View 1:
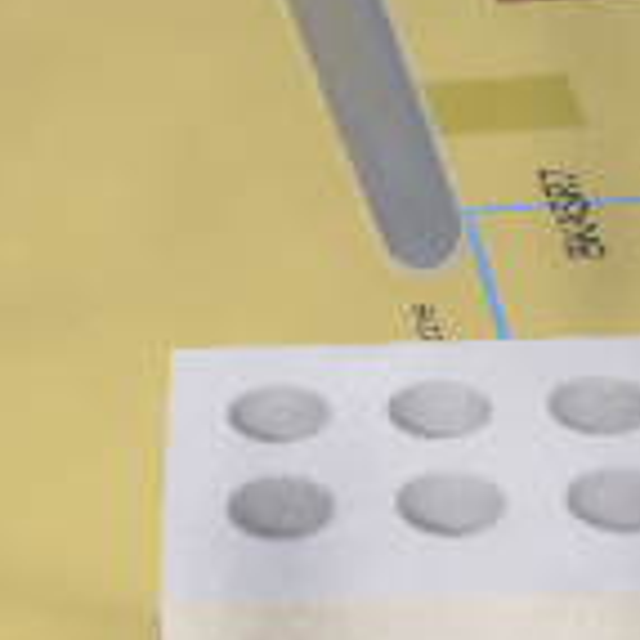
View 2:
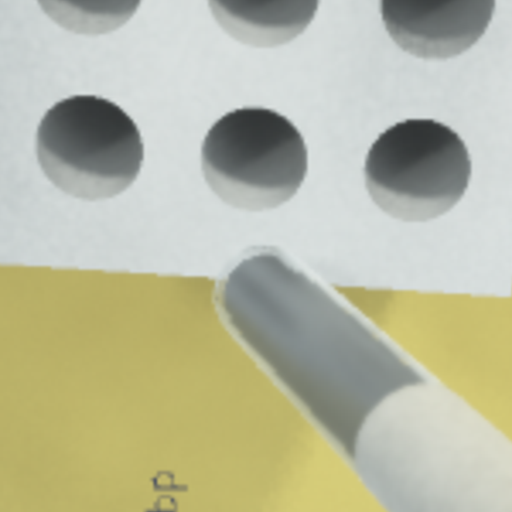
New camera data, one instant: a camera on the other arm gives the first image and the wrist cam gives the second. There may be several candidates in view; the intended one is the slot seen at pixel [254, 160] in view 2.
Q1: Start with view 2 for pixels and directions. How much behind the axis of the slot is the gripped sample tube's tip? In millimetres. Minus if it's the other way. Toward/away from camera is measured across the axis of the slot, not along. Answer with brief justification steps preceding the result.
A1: View 2: tip at (249, 281), slot at (254, 160)
View 1: tip at (435, 266), slot at (439, 409)
Let g be the gap along the axis, d the offset away from view 2's camera, and s the offset to the right in view 2
s ≈ 0.2 mm
In view 2 it looks 9.7 mm out along the axis: 0.36 g + 0.93 d = 9.7
In view 1 it looks 12.5 mm out along the axis: 0.83 g + 0.55 d - 0.04 s = 12.5
Solving: g = 11.0 mm, d = 6.2 mm
Answer: 6.2

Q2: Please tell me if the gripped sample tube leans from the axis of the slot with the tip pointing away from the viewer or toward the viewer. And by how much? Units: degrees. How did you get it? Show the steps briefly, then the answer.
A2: Tip at (249, 281)
30 mm back along its center line: (381, 411)
If it were straight, that would be at (237, 474)
The difference has a component of 58.4 px toward the viewer
At about 12.76 px/mm, that's 58.4 / 12.76 = 4.6 mm
Its back end leans asin(4.6 / 30) = 9° that way, so its tip points away from the viewer
Answer: 9 degrees away

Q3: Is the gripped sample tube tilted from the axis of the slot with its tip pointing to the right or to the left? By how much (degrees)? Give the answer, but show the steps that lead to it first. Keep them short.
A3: Tip at (249, 281)
30 mm back along its center line: (381, 411)
If it were straight, that would be at (237, 474)
The difference has a component of 138.1 px to the right
At about 14.76 px/mm, that's 138.1 / 14.76 = 9.4 mm
Its back end leans asin(9.4 / 30) = 18° that way, so its tip points to the left
Answer: 18 degrees left
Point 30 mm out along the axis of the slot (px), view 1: (449, 98)
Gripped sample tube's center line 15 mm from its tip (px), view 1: (385, 133)
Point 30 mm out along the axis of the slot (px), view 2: (244, 318)
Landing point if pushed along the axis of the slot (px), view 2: (252, 228)
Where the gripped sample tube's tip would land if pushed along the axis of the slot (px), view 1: (432, 371)
